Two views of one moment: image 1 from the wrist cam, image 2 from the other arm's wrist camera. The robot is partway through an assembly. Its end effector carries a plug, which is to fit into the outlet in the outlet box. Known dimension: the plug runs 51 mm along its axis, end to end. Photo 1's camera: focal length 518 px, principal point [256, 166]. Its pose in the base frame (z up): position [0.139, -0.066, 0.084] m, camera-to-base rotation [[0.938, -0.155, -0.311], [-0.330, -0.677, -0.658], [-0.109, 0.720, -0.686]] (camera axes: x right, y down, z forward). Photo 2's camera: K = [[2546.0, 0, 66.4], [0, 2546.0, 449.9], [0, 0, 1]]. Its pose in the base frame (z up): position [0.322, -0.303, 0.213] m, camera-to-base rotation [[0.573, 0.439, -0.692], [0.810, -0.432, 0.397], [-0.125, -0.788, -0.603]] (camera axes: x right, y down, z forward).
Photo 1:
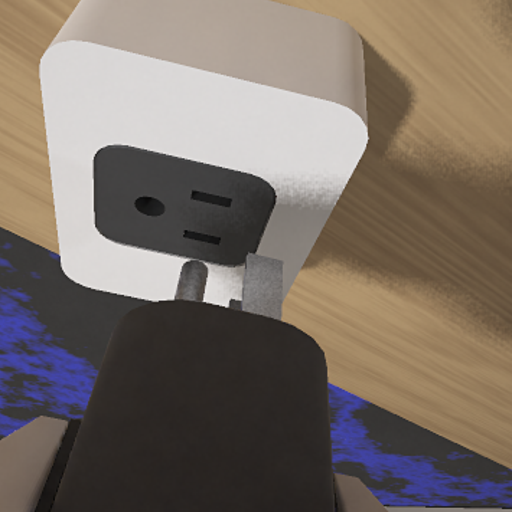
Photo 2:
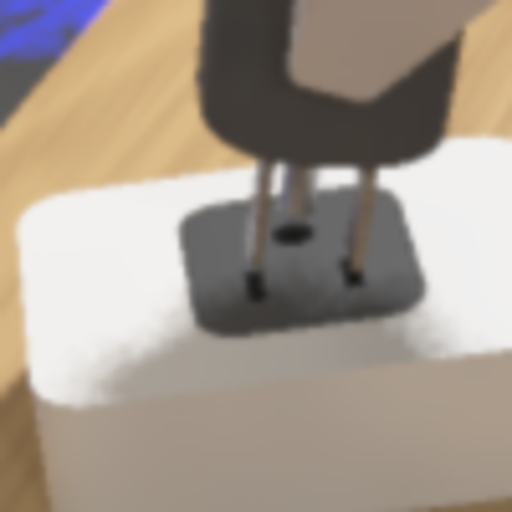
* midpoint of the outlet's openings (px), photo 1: [180, 213]
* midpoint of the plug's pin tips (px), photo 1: [227, 275]
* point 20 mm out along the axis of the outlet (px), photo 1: [154, 307]
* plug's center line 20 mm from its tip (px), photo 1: [213, 376]
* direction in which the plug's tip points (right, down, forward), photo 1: [0.06, -0.58, 0.81]
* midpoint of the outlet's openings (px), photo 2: [298, 257]
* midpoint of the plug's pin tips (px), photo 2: [300, 234]
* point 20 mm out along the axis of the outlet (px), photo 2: [288, 128]
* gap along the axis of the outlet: 11 mm
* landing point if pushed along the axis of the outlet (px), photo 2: [306, 304]
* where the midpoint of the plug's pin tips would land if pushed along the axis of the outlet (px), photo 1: [235, 227]

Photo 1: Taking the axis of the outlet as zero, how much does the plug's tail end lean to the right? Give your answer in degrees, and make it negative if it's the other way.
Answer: 0.5

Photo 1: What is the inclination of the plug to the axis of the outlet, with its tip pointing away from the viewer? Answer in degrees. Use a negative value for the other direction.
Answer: 11.0

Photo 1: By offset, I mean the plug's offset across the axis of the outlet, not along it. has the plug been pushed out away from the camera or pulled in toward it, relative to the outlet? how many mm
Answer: pushed out away from the camera, 1 mm

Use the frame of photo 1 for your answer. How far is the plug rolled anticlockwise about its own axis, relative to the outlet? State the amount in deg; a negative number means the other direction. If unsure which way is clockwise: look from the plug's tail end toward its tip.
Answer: -2.1

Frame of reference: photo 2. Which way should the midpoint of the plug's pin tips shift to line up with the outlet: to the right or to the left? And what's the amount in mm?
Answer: 0 mm

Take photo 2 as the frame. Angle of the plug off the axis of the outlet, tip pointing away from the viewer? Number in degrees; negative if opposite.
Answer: -0.7

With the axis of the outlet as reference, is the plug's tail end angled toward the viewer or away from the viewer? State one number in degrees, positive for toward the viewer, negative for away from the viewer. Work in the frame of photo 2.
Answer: -0.7
